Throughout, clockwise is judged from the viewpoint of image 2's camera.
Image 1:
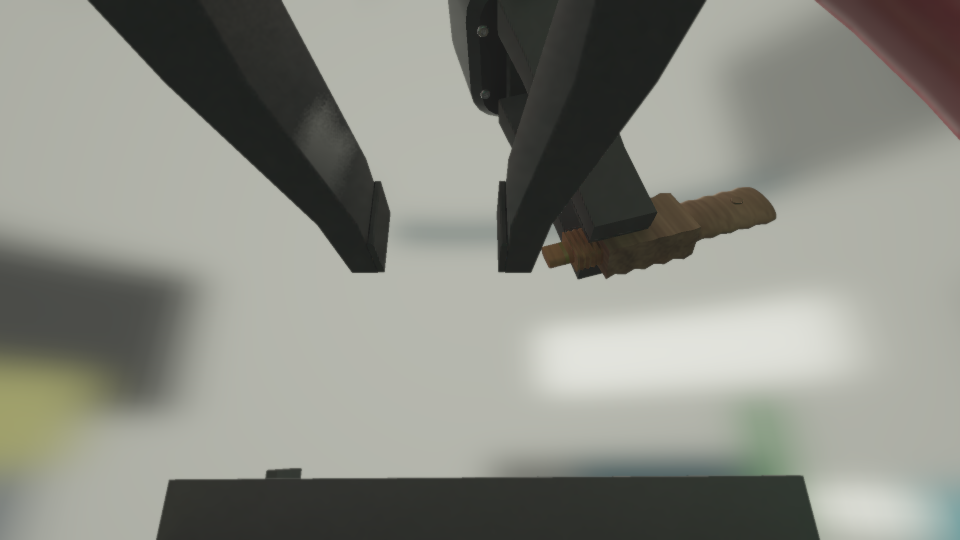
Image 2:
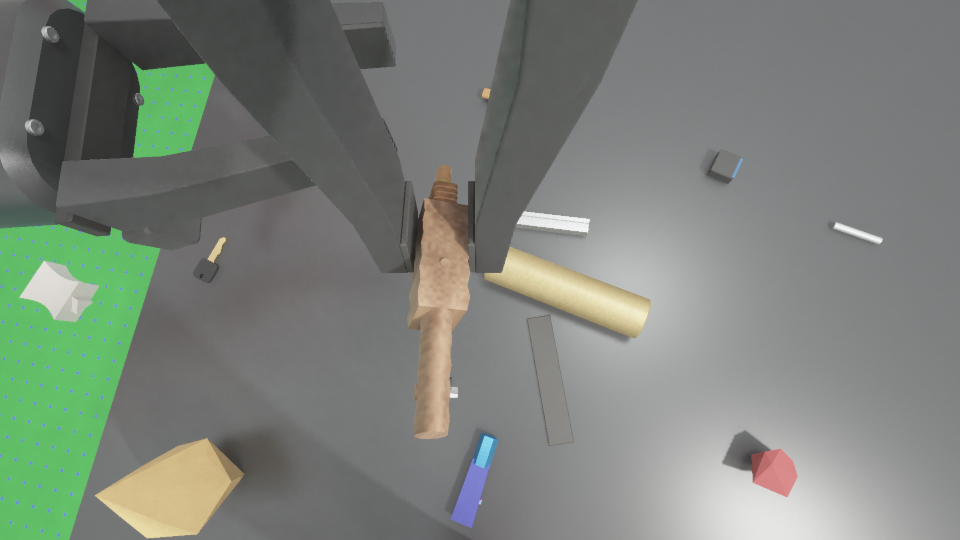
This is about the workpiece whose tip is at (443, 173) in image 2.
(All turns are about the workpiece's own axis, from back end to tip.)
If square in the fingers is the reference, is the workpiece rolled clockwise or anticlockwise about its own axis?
clockwise
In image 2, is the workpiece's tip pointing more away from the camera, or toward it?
away
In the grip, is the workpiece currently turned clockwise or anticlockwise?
clockwise
